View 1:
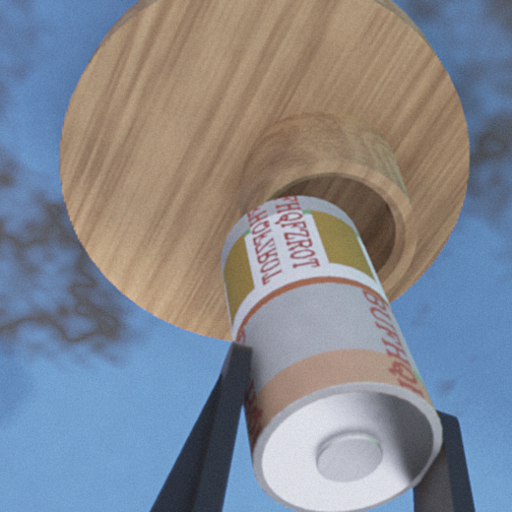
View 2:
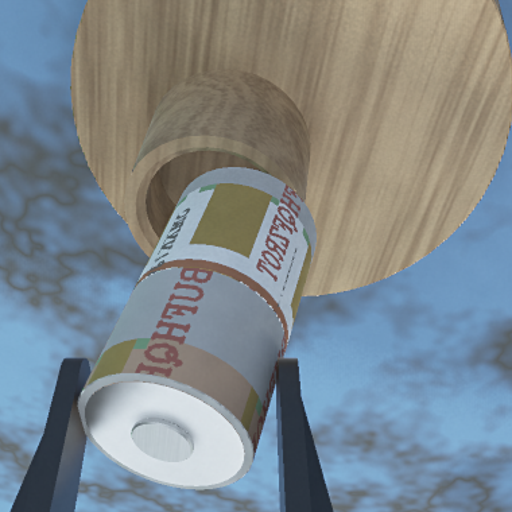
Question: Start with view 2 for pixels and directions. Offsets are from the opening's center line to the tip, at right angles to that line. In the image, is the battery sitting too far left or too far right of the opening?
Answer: Right
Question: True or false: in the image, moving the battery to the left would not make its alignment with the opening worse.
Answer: True
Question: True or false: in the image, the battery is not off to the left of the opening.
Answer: True
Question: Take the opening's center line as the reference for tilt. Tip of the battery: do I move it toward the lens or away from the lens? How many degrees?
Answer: Away from the lens, 2°
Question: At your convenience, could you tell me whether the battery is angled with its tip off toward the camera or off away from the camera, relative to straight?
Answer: Toward
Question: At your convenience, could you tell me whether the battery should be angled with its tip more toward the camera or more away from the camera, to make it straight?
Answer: Away
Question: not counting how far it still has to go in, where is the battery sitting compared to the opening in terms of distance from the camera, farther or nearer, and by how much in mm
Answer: nearer, 4.2 mm
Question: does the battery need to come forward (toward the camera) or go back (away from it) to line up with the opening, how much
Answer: back, 4.2 mm
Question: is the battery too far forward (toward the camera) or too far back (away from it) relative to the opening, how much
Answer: too far forward, 4.2 mm
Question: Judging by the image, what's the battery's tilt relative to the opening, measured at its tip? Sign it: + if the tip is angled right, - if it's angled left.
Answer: 7°
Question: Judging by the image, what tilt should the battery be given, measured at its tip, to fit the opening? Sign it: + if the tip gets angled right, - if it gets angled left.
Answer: -7°
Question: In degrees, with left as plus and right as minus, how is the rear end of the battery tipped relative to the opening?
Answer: +7°
